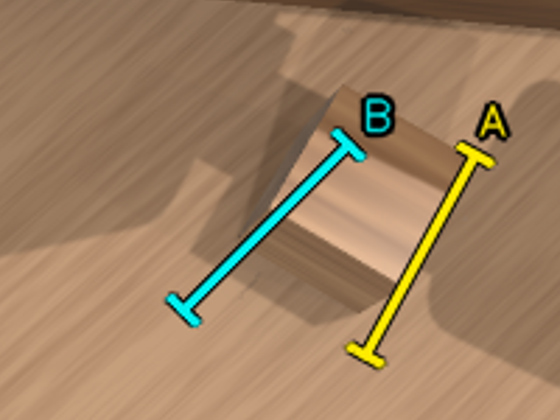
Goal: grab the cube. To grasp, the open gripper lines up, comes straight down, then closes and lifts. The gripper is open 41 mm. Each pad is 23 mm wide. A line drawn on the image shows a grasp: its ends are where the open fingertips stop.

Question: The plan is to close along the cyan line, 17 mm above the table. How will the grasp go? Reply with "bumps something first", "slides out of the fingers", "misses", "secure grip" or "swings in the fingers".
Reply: bumps something first
